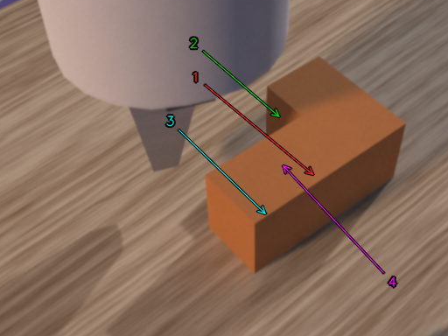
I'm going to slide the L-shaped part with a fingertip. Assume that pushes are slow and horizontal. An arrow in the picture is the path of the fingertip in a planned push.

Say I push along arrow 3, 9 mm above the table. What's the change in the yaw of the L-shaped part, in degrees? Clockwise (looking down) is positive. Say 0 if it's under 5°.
-34
